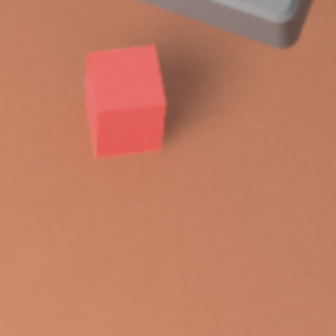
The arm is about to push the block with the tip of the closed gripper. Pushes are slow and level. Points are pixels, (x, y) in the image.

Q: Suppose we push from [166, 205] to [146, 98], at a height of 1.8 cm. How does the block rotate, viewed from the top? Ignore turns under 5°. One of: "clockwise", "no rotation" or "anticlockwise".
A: anticlockwise
